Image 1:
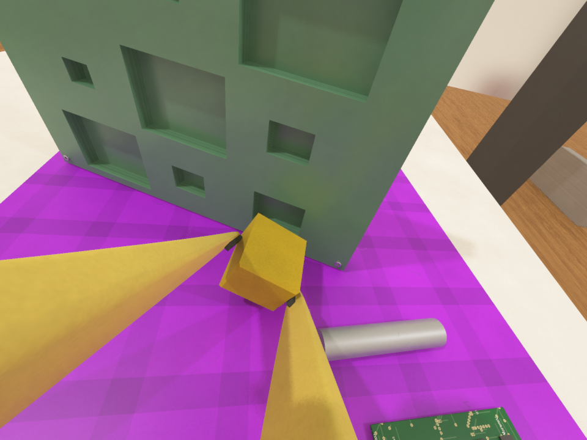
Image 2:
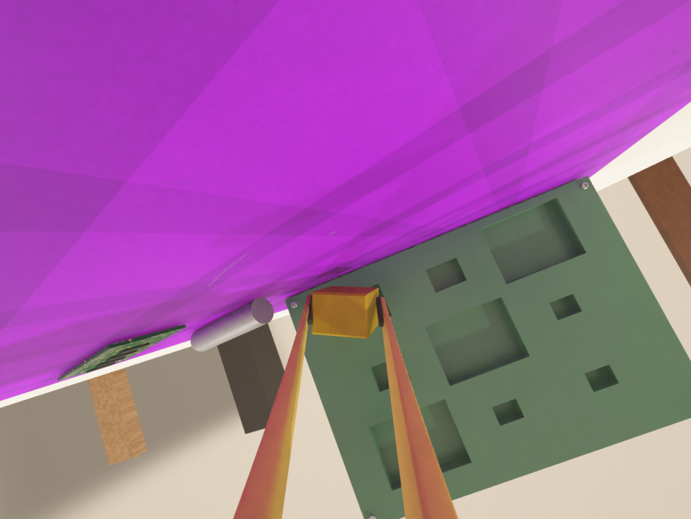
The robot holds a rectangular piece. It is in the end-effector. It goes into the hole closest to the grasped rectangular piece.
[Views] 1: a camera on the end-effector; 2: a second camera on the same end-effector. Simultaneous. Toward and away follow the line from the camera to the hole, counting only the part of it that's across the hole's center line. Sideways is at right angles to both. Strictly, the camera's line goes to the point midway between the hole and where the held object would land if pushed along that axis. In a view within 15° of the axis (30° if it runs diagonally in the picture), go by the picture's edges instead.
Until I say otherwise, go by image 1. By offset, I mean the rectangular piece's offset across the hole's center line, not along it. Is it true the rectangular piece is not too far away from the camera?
No

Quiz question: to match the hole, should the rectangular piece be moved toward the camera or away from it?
Toward it

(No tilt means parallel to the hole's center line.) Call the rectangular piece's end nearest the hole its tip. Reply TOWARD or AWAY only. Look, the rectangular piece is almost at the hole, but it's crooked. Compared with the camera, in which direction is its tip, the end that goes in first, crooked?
AWAY

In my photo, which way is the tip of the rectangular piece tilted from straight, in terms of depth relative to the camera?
Away from the camera

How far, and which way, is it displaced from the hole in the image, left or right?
4.7 mm right

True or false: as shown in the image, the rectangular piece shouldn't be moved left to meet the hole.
False

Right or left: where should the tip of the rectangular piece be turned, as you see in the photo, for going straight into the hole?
right

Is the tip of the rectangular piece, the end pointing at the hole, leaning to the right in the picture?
No

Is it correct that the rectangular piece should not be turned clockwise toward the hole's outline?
Yes

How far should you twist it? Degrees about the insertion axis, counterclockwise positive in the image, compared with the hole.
+23
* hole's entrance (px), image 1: [276, 215]
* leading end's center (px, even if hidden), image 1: [272, 237]
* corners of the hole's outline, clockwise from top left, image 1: [254, 191], [305, 210], [297, 237], [251, 220]
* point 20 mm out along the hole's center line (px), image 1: [262, 237]
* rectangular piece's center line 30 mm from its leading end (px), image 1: [260, 280]
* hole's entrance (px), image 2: [363, 308]
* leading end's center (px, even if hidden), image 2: [354, 304]
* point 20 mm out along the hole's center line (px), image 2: [361, 309]
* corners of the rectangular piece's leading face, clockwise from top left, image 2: [333, 287], [376, 289], [376, 322], [333, 319]
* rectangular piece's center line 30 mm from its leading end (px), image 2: [341, 312]
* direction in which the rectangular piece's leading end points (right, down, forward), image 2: [0.28, -0.01, 0.96]
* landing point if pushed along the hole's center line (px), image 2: [356, 303]
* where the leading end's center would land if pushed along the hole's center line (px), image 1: [281, 222]

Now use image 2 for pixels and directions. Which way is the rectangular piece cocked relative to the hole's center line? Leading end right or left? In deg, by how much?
right, 10 degrees

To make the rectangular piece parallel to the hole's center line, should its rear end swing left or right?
right
